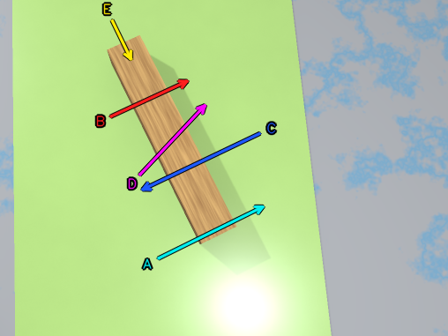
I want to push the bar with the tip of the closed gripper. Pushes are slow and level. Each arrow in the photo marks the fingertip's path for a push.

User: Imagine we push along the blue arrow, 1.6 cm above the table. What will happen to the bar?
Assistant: It slides, and turns clockwise by about 35° (seen from above).
